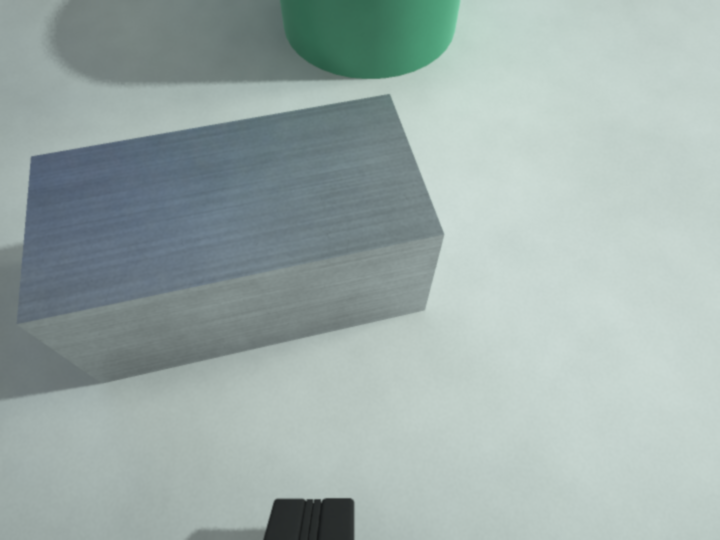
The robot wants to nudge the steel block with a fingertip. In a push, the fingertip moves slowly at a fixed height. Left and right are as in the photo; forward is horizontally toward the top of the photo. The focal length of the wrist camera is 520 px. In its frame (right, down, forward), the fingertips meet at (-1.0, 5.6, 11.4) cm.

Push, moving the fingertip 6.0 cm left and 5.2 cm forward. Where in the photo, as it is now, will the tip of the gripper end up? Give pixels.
(98, 312)

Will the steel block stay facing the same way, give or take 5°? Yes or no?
No
